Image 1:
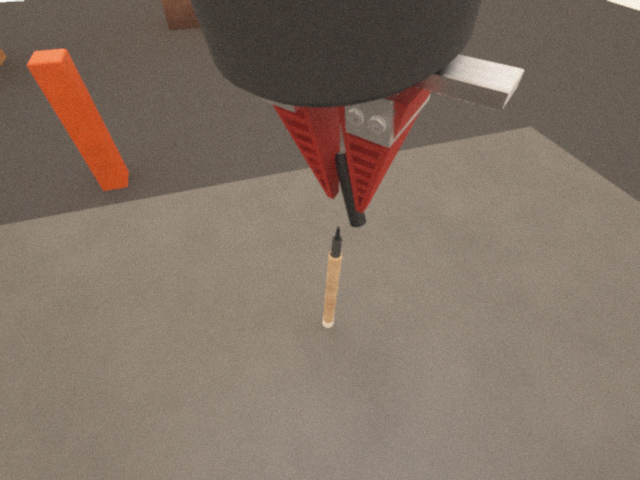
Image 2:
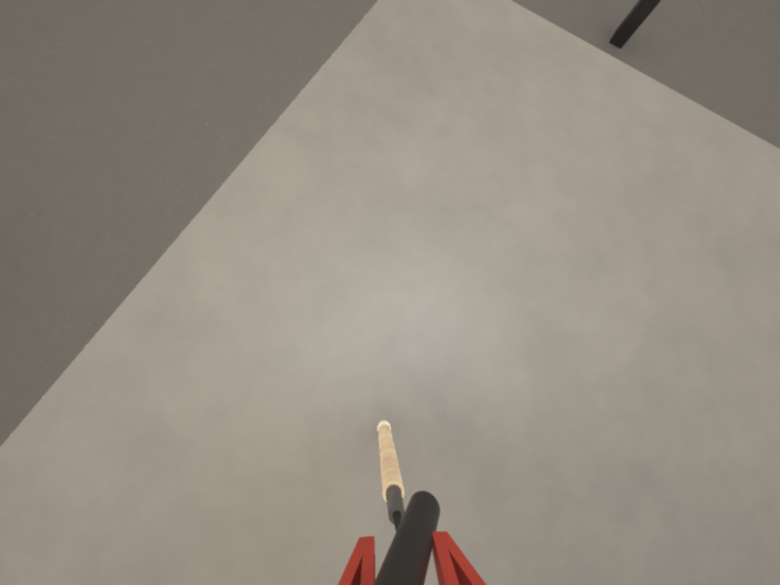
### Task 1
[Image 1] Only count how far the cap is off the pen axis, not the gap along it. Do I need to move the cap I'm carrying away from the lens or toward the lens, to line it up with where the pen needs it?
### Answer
I need to move it toward the lens.
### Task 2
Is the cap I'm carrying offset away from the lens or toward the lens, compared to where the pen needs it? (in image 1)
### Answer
It's offset away from the lens.
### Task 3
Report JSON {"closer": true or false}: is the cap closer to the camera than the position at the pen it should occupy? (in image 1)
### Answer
{"closer": false}
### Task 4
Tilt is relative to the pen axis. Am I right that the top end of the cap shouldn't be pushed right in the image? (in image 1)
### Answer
No
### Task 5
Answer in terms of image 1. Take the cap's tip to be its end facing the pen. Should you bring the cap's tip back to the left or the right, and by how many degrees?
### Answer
The left, 18°
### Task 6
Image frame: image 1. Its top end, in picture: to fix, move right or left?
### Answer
right
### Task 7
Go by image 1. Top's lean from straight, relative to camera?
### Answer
10° away from the camera.
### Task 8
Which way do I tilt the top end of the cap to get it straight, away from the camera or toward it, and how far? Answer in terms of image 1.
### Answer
Toward the camera, 10 degrees
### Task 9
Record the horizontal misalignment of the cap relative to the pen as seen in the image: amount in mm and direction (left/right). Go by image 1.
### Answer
10.5 mm right
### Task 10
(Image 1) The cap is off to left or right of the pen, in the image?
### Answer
Right
